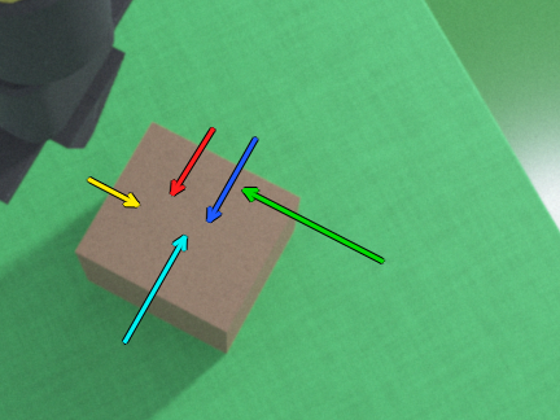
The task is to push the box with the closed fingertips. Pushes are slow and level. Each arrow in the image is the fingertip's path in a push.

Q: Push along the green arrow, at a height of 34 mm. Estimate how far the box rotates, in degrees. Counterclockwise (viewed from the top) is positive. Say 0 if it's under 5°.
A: 26
